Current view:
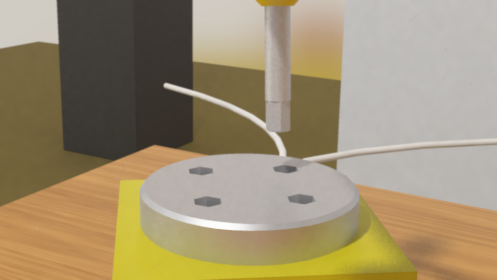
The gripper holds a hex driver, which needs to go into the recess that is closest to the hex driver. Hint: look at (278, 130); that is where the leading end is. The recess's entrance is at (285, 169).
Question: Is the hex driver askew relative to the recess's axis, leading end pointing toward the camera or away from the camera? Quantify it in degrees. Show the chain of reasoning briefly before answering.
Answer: If it were straight, the hex driver would be seen about 75° from end-on
It's seen about 82° from end-on
Its back end leans 82 - 75 = 7° away from the camera, so its leading end points toward the camera
Final answer: Toward, 7°
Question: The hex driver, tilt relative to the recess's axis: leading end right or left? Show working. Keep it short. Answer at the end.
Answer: Leading end at (278, 130)
30 mm back along its center line: (277, 37)
If it were straight, that would be at (280, 38)
The difference has a component of 3.3 px left
At about 3.17 px/mm, that's 3.3 / 3.17 = 1.0 mm
Its back end leans asin(1.0 / 30) = 2° that way, so its leading end points right
Final answer: Right
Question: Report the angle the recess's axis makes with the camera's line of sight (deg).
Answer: 72°
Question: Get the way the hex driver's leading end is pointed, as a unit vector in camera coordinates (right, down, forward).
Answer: [0.01, 0.99, 0.15]
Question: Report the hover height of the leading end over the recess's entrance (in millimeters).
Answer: 13.5 mm
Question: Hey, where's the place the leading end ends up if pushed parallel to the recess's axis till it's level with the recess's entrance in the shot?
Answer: (276, 170)
